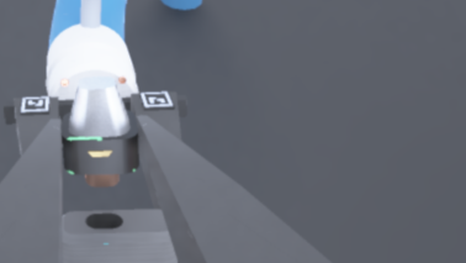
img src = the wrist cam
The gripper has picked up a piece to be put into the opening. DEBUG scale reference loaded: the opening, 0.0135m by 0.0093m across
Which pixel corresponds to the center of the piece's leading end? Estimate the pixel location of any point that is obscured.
[102, 180]
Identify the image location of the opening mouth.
[104, 221]
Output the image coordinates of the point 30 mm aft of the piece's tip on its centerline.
[98, 107]
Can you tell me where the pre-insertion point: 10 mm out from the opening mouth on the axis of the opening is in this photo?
[103, 196]
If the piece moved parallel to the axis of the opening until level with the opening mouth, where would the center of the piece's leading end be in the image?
[103, 204]
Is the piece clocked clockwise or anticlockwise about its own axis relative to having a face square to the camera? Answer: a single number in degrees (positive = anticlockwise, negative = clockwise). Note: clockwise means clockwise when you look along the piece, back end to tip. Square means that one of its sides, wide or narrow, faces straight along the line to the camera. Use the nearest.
-1
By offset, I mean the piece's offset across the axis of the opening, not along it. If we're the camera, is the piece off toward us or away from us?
away from us
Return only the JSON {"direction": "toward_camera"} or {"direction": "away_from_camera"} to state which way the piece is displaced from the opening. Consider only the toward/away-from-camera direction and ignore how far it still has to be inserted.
{"direction": "away_from_camera"}
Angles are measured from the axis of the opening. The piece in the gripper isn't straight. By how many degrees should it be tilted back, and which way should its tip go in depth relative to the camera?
3°, tip toward the camera
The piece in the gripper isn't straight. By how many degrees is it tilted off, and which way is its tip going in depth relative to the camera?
3°, tip away from the camera
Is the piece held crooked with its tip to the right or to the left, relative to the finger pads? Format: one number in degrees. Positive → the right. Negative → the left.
2
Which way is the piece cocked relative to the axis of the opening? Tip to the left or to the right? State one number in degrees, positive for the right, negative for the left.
1
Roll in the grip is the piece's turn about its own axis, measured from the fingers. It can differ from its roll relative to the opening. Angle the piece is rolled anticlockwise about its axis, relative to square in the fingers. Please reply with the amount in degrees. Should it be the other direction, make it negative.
-4
